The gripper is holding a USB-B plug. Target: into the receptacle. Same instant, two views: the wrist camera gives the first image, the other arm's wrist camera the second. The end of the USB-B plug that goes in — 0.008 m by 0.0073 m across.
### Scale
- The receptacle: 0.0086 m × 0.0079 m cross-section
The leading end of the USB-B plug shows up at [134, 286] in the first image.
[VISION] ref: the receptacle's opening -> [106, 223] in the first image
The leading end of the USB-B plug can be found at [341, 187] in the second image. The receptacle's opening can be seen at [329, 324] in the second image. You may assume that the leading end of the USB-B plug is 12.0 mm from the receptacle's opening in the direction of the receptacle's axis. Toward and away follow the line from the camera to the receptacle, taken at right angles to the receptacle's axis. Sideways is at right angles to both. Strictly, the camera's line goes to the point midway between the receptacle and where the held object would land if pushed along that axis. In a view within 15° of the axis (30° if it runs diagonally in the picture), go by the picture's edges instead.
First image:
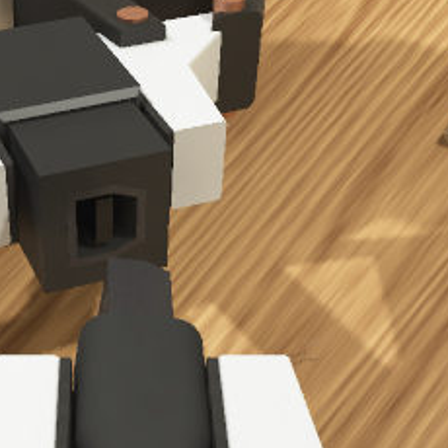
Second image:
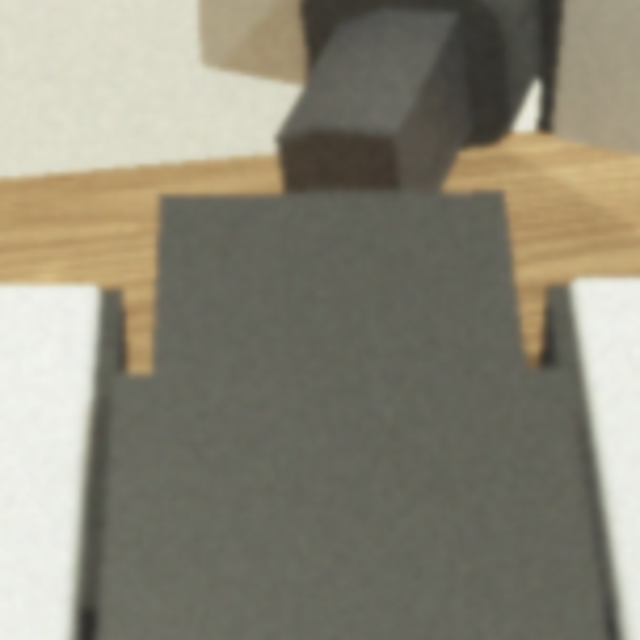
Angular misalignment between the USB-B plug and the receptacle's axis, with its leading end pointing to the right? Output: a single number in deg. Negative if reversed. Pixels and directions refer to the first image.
18
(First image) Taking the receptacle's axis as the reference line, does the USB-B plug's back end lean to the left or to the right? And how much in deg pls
18° left
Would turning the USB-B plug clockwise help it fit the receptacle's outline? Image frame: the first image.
No.
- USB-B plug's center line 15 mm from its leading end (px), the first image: [137, 375]
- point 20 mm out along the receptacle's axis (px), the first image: [169, 320]
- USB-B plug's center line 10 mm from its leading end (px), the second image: [396, 84]
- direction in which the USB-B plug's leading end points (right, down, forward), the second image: [-0.36, 0.63, -0.69]
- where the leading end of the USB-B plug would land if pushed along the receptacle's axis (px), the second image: [348, 336]
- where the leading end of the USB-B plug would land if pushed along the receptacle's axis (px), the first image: [99, 231]
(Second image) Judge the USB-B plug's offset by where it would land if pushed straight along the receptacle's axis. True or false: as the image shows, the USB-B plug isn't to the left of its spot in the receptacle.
True
